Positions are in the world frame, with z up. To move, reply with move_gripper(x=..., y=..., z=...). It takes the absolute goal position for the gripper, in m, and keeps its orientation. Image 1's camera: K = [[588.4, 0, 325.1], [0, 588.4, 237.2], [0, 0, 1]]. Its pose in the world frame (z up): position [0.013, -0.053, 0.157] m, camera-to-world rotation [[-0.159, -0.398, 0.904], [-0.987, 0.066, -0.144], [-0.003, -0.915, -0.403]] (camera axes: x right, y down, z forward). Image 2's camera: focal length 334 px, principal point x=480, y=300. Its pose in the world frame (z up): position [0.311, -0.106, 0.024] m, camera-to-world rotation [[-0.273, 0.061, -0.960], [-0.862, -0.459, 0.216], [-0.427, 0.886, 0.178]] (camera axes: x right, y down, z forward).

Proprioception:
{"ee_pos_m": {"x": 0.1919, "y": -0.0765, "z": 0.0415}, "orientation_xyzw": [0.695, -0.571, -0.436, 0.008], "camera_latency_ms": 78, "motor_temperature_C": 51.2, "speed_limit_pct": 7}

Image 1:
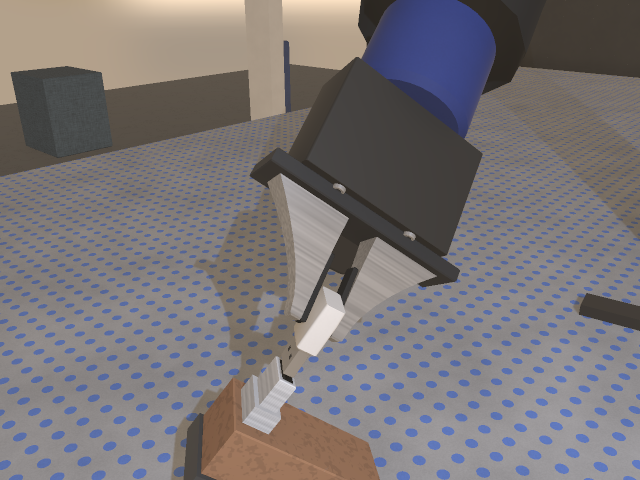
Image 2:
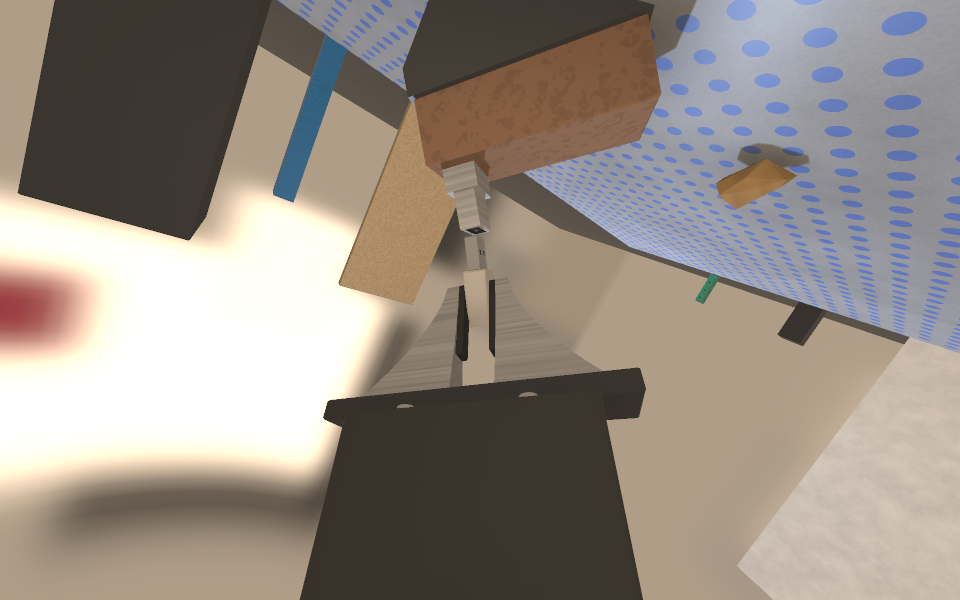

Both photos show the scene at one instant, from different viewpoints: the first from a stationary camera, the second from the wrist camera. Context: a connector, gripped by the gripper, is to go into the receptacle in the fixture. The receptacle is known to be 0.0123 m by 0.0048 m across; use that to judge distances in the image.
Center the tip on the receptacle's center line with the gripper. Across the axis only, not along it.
move_gripper(x=0.1925, y=-0.0776, z=0.0407)
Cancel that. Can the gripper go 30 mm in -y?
move_gripper(x=0.1919, y=-0.1065, z=0.0415)
